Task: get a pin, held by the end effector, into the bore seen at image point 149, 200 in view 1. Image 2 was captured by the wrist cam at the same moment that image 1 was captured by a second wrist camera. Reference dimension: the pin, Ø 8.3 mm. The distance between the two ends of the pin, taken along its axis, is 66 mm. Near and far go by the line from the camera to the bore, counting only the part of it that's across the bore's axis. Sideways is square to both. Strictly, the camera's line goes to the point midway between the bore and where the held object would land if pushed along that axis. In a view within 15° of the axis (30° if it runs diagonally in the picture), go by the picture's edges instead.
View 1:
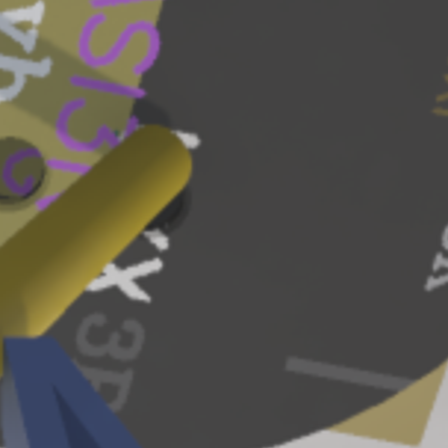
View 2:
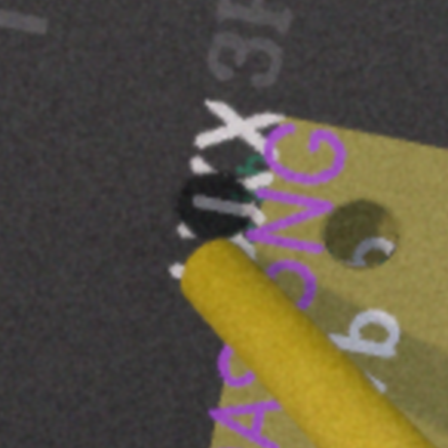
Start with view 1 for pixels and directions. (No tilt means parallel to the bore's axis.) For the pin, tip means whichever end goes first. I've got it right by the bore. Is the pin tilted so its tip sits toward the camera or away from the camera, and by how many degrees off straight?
Tip away from the camera, 19°
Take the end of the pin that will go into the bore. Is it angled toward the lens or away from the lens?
Away from the lens
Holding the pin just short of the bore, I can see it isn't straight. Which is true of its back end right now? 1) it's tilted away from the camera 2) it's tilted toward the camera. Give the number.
2
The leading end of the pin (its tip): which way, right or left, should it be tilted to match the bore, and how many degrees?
Left, 26°
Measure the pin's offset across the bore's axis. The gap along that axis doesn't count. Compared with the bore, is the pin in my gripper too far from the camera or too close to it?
It's too close to the camera.
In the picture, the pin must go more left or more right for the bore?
More left
